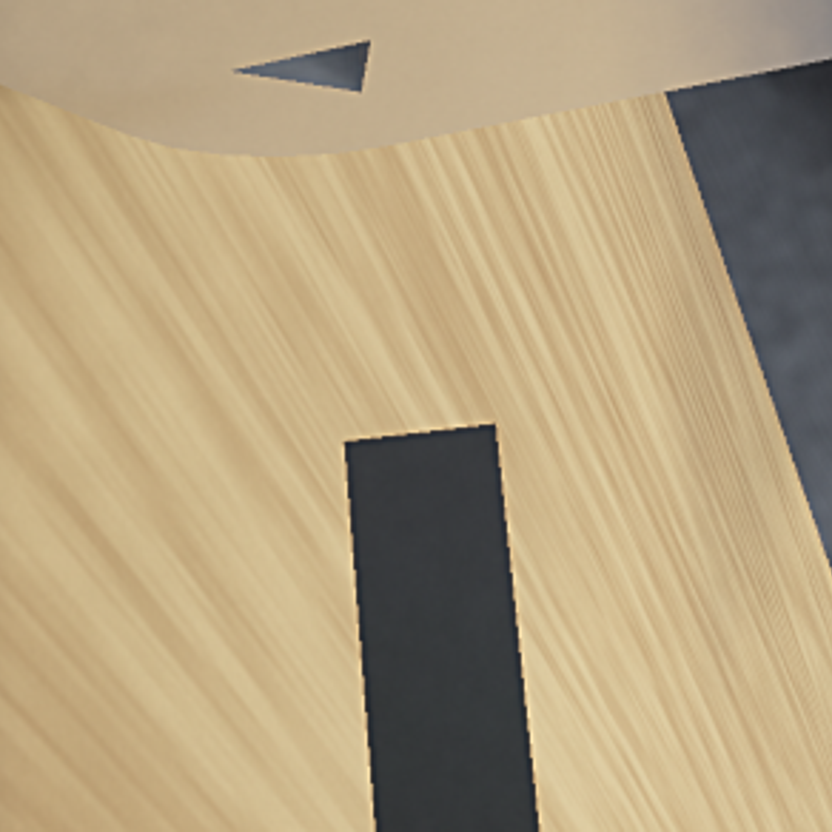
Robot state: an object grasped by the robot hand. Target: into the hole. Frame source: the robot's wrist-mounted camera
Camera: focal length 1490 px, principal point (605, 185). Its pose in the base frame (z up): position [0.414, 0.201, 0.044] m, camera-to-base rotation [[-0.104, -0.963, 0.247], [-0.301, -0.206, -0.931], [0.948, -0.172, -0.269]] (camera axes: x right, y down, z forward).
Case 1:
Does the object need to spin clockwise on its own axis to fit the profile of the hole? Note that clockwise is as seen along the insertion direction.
No

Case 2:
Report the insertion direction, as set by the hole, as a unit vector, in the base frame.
[1.00, 0.00, 0.00]

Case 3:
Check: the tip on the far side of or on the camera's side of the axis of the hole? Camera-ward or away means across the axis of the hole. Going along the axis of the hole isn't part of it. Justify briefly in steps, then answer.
Tip at (421, 437), hole at (320, 68)
Gap along the axis ≈ 21.6 mm
Pushed straight in, it lands at (395, 87)
Its miss has a component of 23.2 px away from the camera
Scale that way ≈ 5.44 px/mm
Offset = 23.2 / 5.44 = 4.3 mm
So: Far side

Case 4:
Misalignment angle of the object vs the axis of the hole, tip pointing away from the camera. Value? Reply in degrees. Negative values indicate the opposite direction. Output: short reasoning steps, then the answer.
Tip at (421, 437)
20 mm back along its center line: (455, 801)
If it were straight, that would be at (448, 801)
The difference has a component of 1.5 px towards the camera
At about 2.55 px/mm, that's 1.5 / 2.55 = 0.6 mm
Its tail end leans asin(0.6 / 20) = 2° that way, so its tip points away from the camera
So: 2

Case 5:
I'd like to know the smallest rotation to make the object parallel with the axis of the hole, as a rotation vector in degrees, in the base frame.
[0, -2, 1]

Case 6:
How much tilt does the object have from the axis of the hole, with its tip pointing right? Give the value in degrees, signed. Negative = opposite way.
-1

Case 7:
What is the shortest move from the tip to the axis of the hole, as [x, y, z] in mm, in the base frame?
[0.0, 5.7, -2.1]
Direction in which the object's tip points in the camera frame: [-0.13, -0.95, 0.27]
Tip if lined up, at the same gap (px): (343, 437)
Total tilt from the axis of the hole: 2°
